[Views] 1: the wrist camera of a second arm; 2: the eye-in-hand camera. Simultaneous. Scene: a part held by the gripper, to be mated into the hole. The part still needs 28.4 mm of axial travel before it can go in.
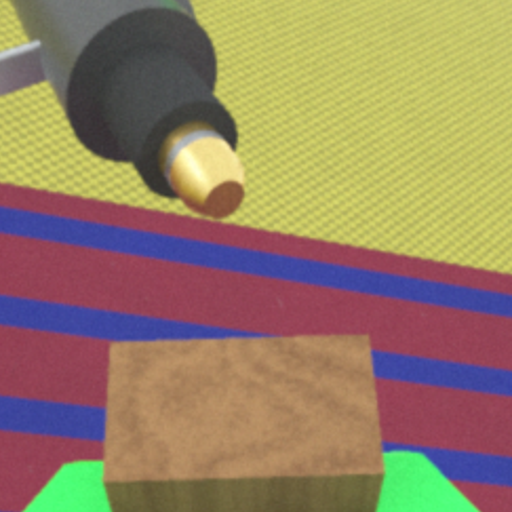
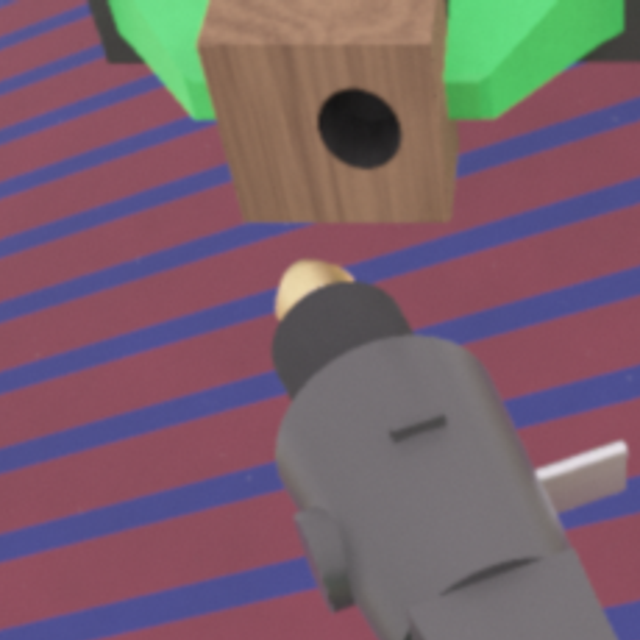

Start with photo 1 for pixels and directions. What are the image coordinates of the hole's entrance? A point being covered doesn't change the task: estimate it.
(208, 396)
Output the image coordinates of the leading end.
(224, 199)
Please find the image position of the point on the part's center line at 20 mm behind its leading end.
(155, 106)
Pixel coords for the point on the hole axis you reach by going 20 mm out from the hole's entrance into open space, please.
(207, 258)
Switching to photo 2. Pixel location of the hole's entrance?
(359, 129)
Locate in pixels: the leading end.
(307, 284)
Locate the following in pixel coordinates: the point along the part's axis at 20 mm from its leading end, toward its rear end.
(376, 411)
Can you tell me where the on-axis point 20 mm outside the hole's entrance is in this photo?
(340, 241)
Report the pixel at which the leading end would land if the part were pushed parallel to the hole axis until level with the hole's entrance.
(339, 120)
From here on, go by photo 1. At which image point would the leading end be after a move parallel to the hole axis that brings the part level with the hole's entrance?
(228, 389)
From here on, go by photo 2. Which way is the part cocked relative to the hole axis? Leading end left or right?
Left
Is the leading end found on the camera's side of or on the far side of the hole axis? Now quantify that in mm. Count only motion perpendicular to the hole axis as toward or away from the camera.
0 mm
